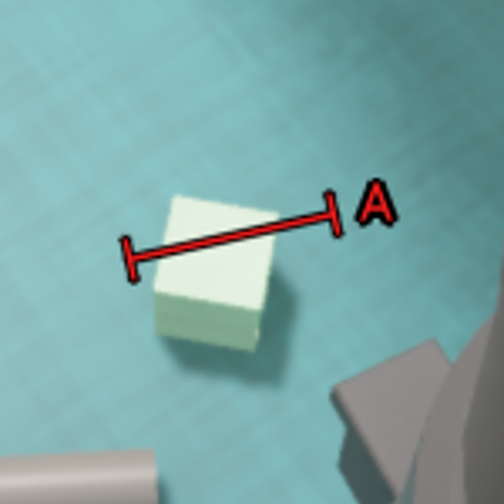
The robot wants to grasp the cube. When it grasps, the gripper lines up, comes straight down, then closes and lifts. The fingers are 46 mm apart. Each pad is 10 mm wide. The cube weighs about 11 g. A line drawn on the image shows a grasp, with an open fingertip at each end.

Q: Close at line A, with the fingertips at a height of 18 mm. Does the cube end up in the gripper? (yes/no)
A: yes
